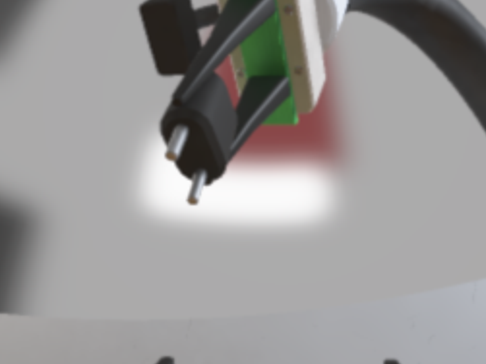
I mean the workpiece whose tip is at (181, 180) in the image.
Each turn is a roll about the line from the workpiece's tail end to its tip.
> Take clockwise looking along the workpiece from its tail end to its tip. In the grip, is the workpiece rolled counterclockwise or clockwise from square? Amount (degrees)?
Clockwise, 4.8°
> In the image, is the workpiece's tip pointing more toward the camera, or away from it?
Toward
